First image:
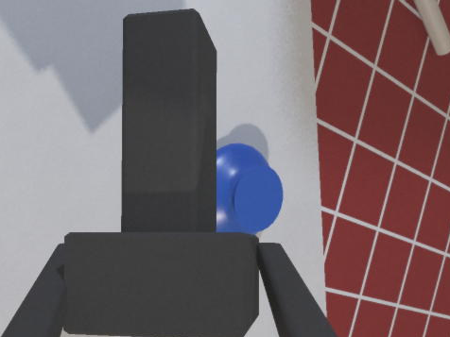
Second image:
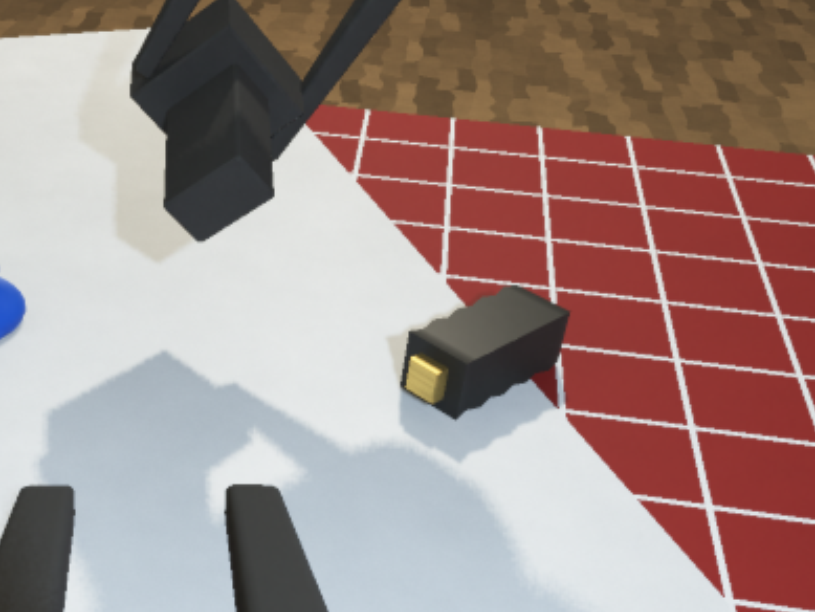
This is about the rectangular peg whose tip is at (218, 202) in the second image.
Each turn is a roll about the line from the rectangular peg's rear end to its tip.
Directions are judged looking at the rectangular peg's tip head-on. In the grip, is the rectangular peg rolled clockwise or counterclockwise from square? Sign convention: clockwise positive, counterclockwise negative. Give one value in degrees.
14
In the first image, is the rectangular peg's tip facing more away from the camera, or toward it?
Away
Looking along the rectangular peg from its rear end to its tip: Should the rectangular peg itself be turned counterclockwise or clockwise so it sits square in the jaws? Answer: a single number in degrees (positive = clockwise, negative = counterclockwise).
14
